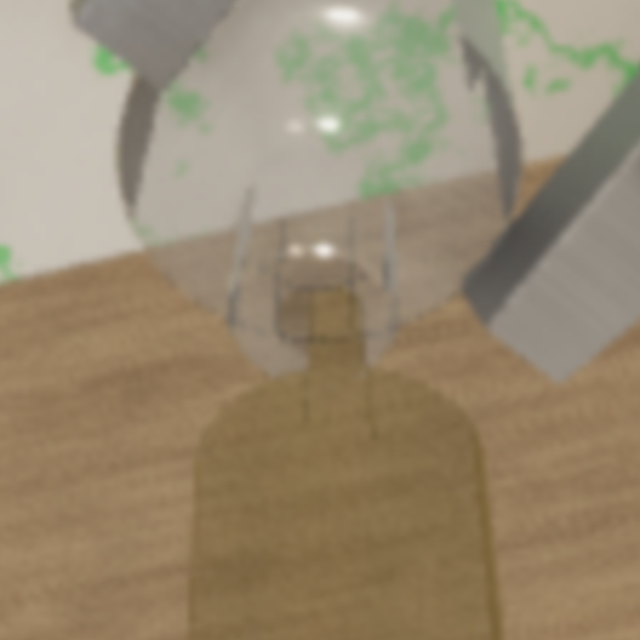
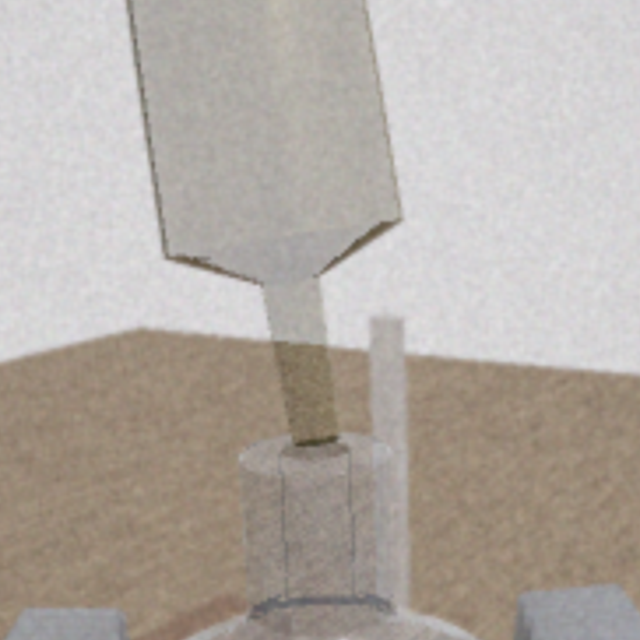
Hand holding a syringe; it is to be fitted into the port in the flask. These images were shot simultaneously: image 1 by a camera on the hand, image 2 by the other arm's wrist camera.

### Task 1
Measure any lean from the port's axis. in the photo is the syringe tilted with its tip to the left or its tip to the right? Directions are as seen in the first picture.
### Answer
left
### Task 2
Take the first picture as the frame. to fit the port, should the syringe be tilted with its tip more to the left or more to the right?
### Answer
right
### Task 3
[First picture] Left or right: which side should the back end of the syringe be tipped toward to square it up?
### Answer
Left
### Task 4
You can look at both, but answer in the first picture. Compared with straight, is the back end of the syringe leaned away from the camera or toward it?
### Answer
Away from the camera
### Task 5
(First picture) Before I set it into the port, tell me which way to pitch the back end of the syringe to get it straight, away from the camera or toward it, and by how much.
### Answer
Toward the camera by 8.7°
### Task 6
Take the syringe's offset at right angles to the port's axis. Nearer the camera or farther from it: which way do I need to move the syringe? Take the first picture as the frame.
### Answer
Farther from it.
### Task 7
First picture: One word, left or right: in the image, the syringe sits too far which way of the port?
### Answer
right
